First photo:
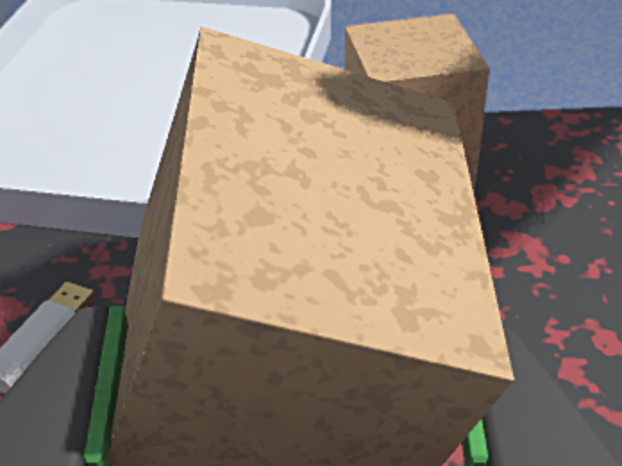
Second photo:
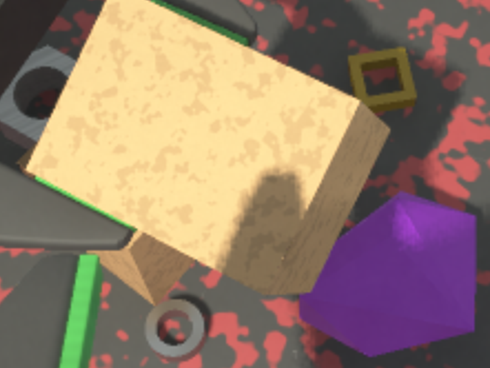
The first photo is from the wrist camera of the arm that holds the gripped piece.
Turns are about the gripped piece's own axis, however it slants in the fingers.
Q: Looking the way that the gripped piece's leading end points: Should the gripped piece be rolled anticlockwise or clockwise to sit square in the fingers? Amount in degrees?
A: Anticlockwise, 18.8°
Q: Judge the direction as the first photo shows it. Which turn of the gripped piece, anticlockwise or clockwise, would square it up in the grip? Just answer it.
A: Anticlockwise
